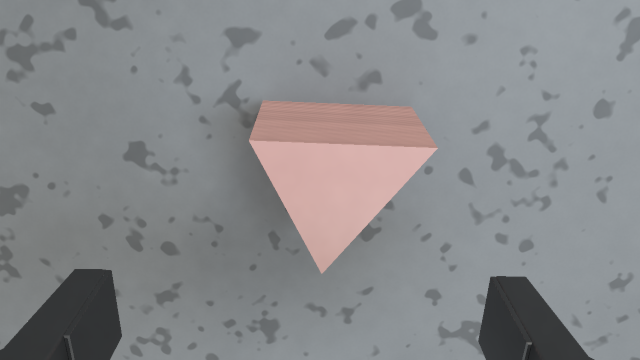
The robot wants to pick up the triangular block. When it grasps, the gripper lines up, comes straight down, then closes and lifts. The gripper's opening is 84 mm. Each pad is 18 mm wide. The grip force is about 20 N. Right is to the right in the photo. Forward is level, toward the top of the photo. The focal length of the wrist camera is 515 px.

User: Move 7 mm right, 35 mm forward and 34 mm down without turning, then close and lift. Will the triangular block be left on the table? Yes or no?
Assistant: No

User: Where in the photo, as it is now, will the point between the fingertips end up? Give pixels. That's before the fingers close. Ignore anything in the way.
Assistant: [327, 116]

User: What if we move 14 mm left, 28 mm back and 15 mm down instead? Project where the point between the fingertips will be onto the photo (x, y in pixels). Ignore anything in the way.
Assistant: [255, 355]

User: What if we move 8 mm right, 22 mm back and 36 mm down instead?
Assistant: [330, 291]
